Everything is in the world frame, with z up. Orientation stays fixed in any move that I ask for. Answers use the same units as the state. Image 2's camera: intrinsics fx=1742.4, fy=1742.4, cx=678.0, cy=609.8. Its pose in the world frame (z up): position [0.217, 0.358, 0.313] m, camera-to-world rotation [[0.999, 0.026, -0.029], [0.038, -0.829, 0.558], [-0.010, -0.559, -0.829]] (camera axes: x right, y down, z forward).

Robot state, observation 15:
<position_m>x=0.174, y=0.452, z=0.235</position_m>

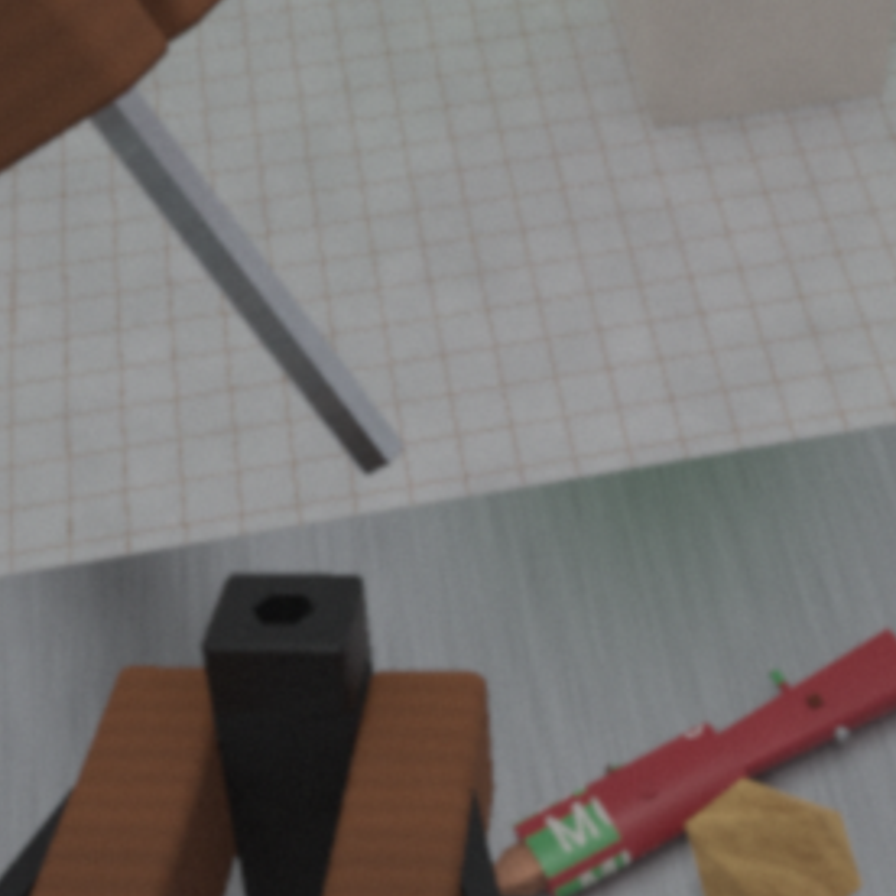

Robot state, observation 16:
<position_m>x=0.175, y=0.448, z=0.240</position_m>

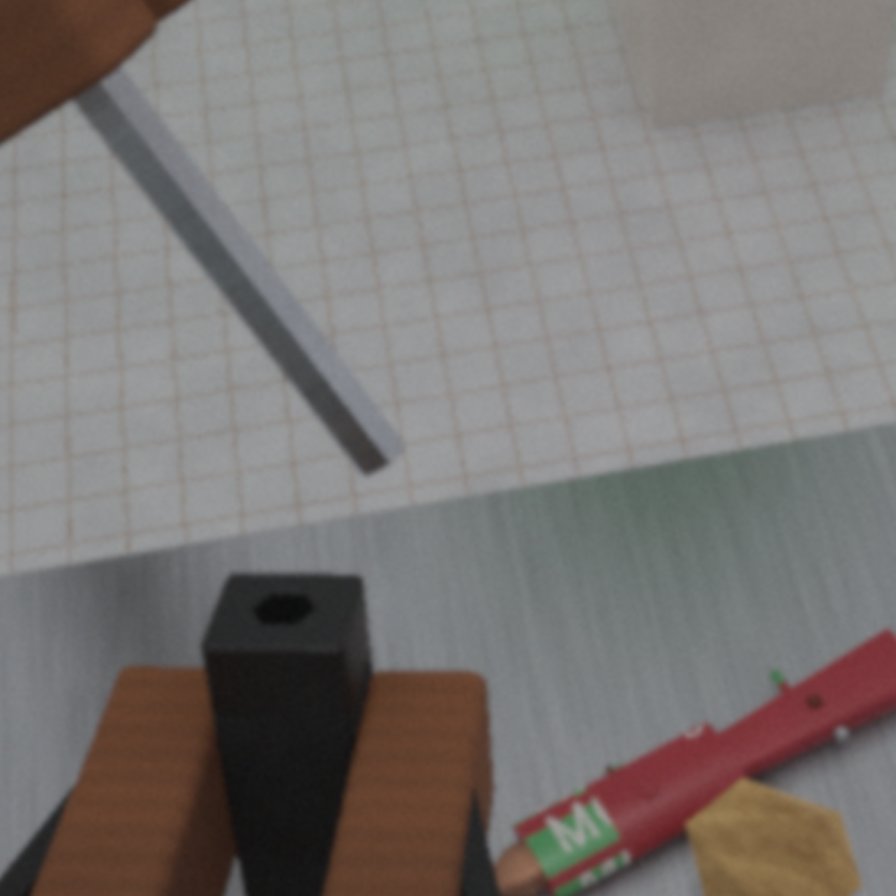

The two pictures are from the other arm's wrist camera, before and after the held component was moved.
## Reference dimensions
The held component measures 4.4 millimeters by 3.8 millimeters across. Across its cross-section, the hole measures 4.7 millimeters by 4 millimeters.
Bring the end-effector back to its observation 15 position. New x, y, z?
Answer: x=0.174, y=0.452, z=0.235
